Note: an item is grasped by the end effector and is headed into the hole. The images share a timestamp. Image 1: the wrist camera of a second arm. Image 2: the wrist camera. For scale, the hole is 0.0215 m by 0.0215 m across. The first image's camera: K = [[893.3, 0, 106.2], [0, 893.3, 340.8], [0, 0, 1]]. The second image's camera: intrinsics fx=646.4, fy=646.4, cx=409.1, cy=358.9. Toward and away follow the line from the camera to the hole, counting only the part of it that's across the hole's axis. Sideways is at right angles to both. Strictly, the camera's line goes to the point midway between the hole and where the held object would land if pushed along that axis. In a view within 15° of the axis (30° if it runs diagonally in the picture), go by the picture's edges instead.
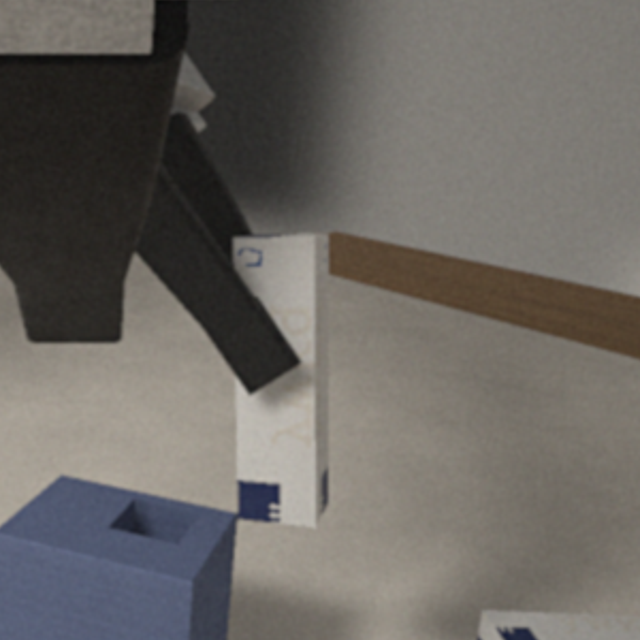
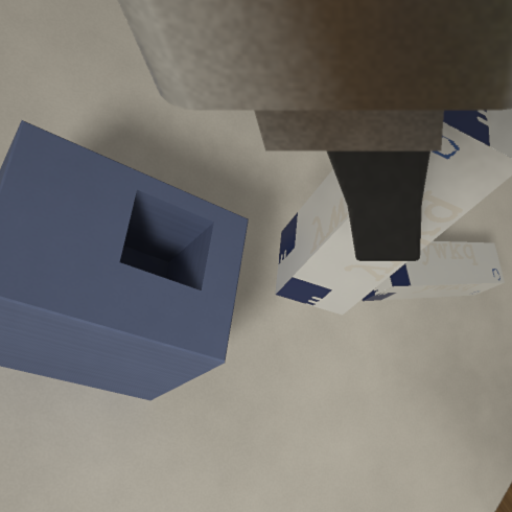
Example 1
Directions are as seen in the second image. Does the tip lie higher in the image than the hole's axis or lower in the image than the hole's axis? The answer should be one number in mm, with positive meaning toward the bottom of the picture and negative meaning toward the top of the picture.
+29
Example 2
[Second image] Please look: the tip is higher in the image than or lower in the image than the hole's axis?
lower
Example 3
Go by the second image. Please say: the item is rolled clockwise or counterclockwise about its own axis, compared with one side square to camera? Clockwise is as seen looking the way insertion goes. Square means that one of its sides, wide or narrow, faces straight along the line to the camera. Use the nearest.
counterclockwise
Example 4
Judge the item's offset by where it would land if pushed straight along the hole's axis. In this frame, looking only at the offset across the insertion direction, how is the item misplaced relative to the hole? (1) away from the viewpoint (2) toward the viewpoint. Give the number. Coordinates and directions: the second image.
1
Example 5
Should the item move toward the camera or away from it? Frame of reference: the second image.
toward
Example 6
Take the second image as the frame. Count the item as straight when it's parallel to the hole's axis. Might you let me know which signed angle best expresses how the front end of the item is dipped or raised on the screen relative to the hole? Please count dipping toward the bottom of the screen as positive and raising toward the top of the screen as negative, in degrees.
+9°
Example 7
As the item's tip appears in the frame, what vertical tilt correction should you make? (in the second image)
Tip tilted up
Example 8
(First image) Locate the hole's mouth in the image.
(155, 520)
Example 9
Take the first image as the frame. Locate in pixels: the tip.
(284, 511)
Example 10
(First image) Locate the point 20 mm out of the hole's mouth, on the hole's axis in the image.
(158, 457)
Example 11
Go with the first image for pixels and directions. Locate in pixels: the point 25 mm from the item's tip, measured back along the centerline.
(283, 423)
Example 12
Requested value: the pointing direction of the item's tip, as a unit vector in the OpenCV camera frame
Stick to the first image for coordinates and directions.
[0.04, 0.99, 0.14]
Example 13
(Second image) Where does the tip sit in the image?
(312, 273)
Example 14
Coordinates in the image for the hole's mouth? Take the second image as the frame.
(169, 241)
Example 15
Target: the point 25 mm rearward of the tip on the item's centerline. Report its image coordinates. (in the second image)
(355, 230)
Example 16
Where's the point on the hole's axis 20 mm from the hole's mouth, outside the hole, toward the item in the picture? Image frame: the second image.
(201, 211)
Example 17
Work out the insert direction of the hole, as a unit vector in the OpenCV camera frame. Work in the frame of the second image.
[-0.65, 0.23, 0.72]
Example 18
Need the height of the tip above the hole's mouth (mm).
11
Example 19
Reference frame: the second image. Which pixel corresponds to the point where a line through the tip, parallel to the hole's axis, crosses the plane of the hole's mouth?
(291, 286)
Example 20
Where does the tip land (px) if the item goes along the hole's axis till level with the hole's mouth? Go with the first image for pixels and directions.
(280, 547)
